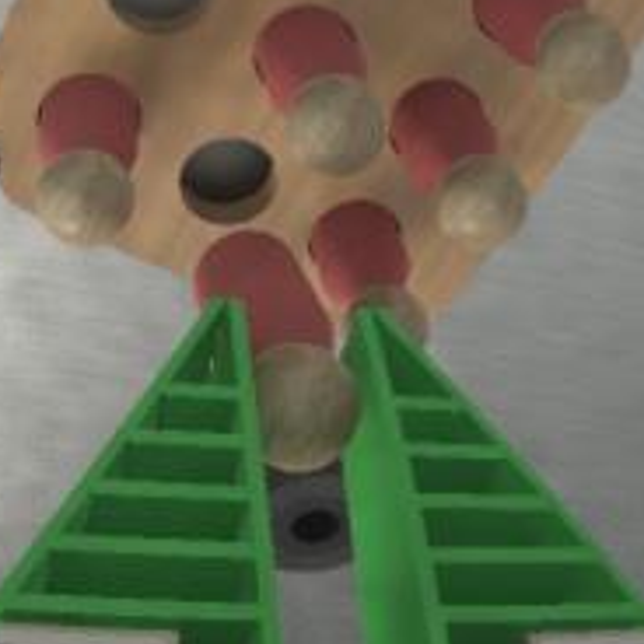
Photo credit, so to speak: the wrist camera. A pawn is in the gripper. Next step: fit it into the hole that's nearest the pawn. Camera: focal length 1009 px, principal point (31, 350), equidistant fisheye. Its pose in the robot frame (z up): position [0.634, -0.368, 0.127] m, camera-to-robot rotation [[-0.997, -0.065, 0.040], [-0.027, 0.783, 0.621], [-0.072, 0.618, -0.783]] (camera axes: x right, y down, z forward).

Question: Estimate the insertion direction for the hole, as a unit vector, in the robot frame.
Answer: [0.00, 0.00, -1.00]
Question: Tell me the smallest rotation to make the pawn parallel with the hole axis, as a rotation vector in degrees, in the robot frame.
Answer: [-14, 1, 0]
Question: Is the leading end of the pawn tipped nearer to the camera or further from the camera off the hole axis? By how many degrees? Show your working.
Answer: If it were straight, the pawn would be seen about 35° from end-on
It's seen about 23° from end-on
Its tail end leans 35 - 23 = 12° nearer to the camera, so its leading end points further from the camera
So: 12° further
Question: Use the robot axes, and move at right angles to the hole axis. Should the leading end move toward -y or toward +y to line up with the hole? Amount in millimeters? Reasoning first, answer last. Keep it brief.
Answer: Move to the right ≈ 0.0 mm, along [-0.96, -0.29, 0.00]
Move further from the camera ≈ -0.2 mm, along [-0.29, 0.96, 0.00]
y: 0.0 × -0.29 + -0.2 × 0.96 = -0.2 mm
So: 0.2 mm -y
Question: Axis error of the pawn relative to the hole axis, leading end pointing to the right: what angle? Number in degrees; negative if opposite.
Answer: -5
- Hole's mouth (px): (228, 182)
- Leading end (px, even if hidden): (246, 280)
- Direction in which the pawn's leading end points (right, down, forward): [0.05, -0.42, 0.91]
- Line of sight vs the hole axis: 29°
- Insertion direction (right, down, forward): [0.07, -0.62, 0.78]
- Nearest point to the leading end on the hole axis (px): (247, 279)
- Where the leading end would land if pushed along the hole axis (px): (228, 183)
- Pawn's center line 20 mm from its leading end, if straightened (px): (262, 369)
